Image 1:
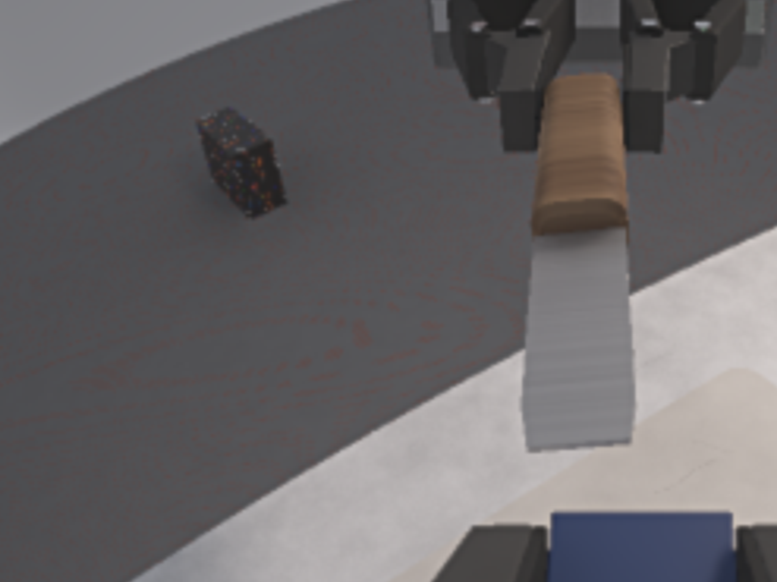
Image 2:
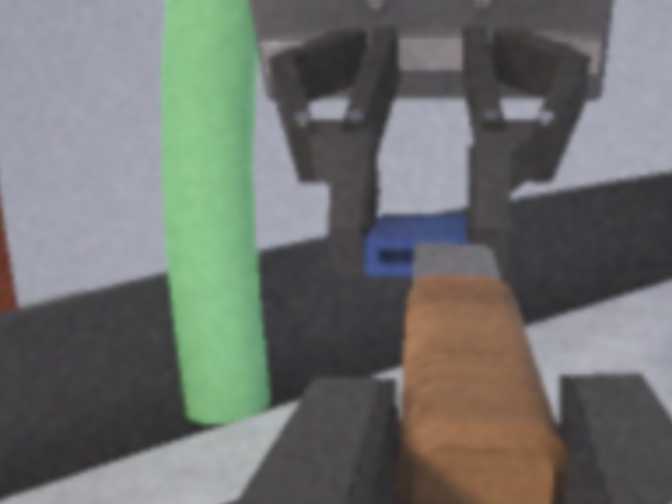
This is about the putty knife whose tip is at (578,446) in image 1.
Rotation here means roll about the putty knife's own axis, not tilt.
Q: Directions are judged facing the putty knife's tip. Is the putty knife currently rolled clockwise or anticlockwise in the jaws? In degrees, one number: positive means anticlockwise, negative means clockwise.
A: 5

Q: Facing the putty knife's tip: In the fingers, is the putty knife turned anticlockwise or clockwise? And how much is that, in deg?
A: anticlockwise, 5 degrees

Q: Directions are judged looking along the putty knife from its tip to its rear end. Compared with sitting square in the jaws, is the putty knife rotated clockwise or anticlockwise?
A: anticlockwise

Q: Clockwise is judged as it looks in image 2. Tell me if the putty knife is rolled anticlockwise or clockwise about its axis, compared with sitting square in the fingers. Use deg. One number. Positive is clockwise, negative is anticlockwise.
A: 5

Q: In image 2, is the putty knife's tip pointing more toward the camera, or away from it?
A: away
